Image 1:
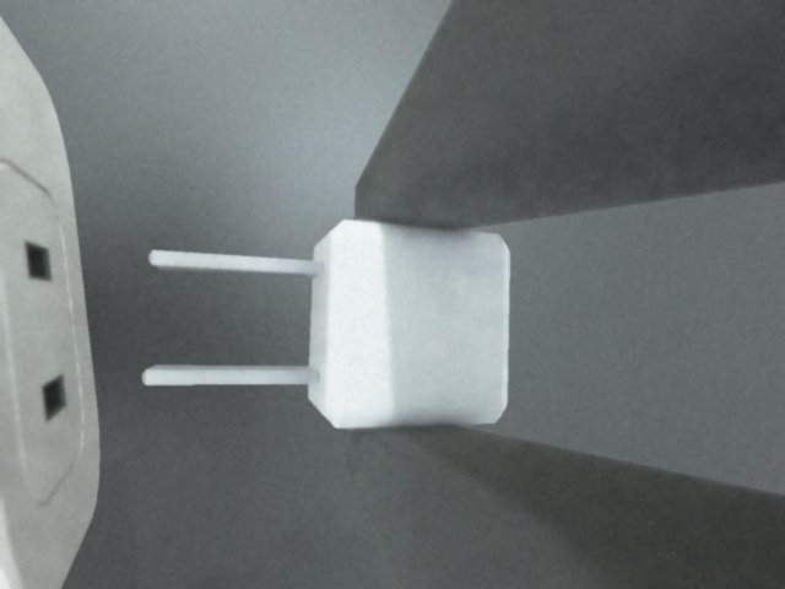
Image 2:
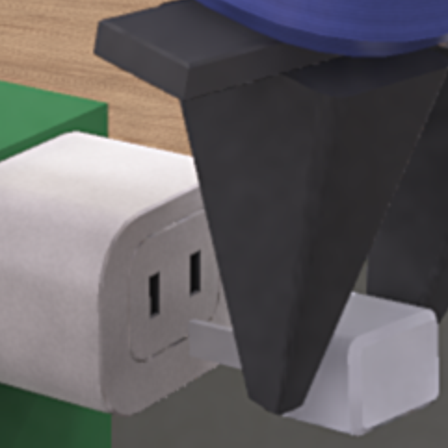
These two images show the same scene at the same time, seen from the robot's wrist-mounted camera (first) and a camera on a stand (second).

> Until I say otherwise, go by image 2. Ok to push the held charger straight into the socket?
Not yet. Swing the held charger's rear end 10° farther from the camera, pivoting on its tip. Turn it 2° counterclockwise, as seen from its rear end. Move the held charger 5.7 mm up in the image and 2.8 mm closer to the camera. Then slide it straight in.
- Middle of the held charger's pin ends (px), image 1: x=149, y=317
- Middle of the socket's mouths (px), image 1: x=47, y=329
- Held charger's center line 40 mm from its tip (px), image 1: x=475, y=327
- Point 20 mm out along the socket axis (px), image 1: x=263, y=307
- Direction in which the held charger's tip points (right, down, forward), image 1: [-0.96, -0.05, -0.29]
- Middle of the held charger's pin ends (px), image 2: x=214, y=327
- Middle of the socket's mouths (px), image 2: x=175, y=284
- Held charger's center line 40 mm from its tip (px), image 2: x=396, y=372
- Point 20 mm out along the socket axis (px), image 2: x=271, y=308
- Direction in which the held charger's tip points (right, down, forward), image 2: [-0.71, -0.10, 0.69]
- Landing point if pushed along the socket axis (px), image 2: x=175, y=317
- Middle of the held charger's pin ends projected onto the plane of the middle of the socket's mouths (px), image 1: x=62, y=326
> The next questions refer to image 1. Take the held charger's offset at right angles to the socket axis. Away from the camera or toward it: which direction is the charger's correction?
Toward the camera.
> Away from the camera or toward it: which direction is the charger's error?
Away from the camera.
